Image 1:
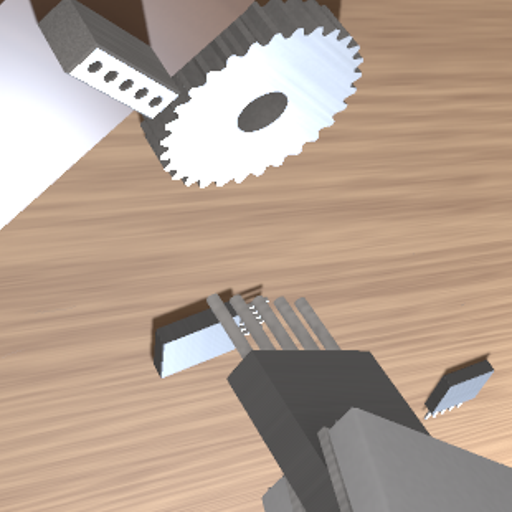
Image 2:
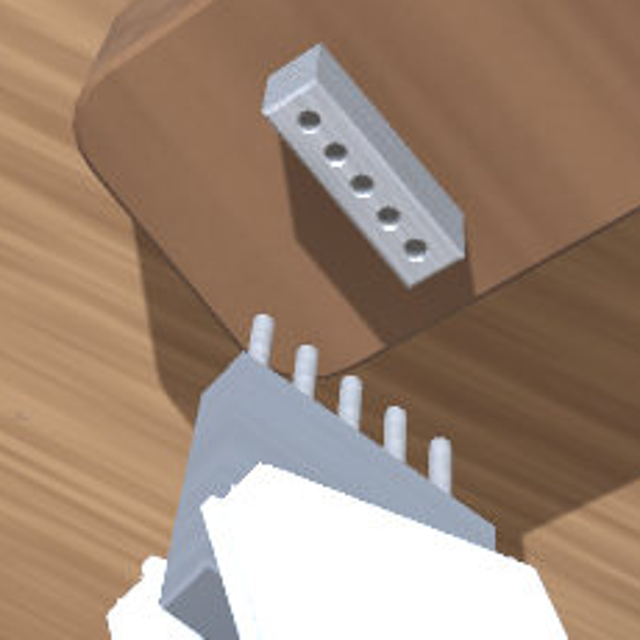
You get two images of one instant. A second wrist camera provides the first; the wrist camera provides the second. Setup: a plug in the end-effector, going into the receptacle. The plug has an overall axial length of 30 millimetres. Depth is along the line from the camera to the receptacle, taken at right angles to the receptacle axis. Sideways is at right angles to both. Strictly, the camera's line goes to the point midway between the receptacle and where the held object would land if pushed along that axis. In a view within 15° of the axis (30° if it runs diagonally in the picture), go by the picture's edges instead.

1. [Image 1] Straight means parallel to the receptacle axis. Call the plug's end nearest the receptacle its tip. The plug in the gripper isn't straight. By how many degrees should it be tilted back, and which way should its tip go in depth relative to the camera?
3°, tip toward the camera
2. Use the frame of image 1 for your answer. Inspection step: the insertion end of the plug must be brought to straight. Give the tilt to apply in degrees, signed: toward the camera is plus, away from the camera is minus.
3°
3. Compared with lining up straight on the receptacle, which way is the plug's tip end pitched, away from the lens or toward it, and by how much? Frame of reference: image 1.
Away from the lens, 3°
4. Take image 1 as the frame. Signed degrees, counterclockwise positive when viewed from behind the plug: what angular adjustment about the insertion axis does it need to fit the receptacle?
-16
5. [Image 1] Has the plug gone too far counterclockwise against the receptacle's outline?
Yes
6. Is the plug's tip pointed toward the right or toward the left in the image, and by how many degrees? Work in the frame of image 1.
Toward the left, 2°
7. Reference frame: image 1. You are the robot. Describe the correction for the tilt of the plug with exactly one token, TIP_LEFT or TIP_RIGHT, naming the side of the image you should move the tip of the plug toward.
TIP_RIGHT
